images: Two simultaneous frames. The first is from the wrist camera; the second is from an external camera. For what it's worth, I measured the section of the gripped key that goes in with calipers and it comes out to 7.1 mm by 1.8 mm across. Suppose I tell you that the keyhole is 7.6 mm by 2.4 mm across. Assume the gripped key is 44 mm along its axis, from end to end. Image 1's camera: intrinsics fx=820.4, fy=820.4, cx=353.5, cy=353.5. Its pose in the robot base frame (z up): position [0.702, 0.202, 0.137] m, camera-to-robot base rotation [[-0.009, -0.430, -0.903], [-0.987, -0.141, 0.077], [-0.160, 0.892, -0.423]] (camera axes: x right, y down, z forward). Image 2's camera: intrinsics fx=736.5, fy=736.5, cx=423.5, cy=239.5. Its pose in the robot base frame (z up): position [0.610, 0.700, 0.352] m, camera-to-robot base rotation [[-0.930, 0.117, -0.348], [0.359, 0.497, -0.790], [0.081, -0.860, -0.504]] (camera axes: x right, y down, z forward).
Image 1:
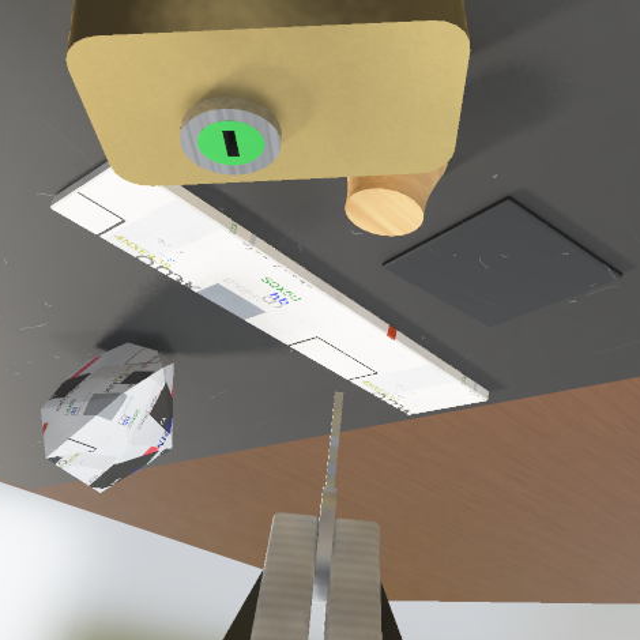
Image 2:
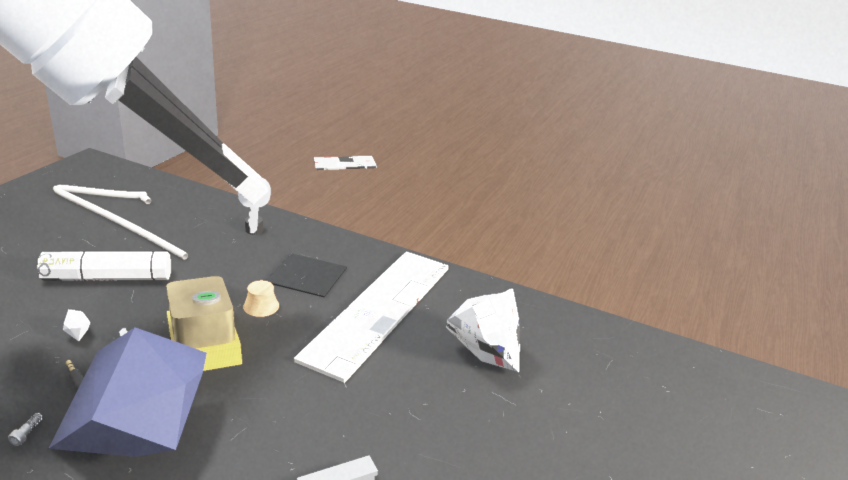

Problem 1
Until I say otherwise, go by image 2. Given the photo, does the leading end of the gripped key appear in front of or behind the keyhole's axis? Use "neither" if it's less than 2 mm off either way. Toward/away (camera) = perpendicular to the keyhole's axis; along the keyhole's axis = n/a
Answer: behind
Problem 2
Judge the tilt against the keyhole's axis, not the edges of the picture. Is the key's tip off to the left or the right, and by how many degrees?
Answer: The left, 6.7°
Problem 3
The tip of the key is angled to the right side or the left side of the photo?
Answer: It is angled to the left side.
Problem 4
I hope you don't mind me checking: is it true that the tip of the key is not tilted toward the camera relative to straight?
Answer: Yes
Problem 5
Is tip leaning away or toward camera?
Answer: away
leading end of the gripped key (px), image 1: (339, 393)
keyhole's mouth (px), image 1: (231, 143)
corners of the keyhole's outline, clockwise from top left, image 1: (222, 130), (234, 130), (239, 156), (227, 156)
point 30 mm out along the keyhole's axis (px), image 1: (229, 275)
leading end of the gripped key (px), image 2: (251, 232)
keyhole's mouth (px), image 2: (206, 296)
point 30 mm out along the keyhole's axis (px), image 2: (202, 257)
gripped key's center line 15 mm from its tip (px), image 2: (252, 214)
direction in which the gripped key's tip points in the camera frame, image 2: [-0.15, 0.90, 0.41]
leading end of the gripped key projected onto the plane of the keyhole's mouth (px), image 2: (255, 279)
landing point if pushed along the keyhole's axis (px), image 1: (331, 246)
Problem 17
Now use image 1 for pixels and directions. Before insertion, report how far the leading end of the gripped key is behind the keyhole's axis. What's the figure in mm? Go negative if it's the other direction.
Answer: 36.8
